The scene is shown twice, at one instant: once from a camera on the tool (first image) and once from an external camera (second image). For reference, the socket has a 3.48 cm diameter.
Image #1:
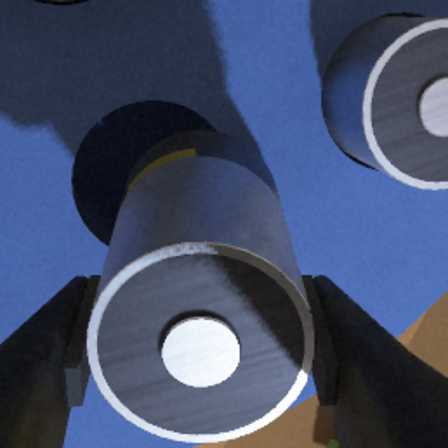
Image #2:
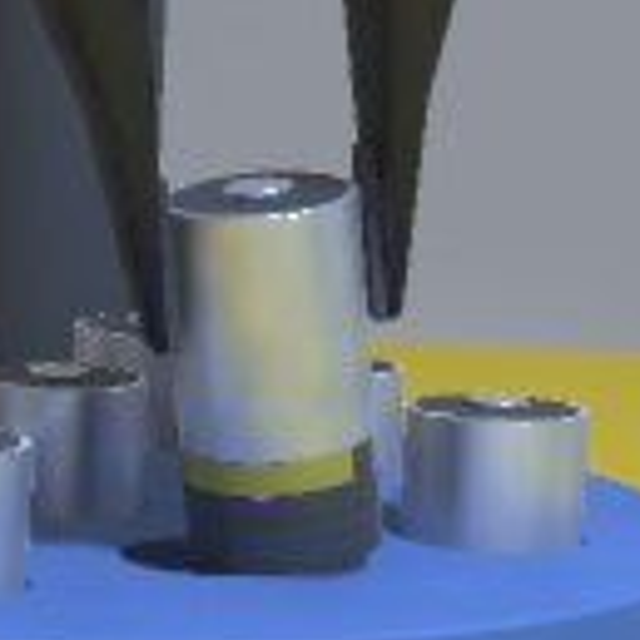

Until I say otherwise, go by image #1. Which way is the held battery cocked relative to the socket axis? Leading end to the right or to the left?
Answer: Right

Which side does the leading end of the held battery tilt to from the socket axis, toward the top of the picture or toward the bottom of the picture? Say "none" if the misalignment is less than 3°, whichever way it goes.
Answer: Up

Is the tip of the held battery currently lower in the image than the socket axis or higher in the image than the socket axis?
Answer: Lower

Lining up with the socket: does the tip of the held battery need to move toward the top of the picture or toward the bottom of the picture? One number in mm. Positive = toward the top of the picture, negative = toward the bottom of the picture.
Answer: 4.7

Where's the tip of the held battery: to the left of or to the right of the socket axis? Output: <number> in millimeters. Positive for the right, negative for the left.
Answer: 9.7

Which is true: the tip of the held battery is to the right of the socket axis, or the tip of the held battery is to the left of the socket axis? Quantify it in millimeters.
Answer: Right, 9.7 mm
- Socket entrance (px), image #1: (153, 181)
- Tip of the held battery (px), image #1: (200, 204)
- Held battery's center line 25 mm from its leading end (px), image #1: (200, 249)
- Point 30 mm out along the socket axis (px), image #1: (170, 216)
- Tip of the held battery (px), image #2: (285, 543)
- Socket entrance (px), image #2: (222, 556)
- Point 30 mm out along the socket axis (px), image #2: (230, 380)
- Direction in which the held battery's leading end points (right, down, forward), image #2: [0.05, 0.97, 0.25]
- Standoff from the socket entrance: 3.0 mm
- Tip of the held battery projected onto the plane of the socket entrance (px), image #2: (285, 561)
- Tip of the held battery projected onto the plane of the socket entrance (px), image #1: (198, 200)

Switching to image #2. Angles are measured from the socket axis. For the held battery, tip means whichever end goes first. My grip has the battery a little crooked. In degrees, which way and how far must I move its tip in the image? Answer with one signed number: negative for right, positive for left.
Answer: 7°
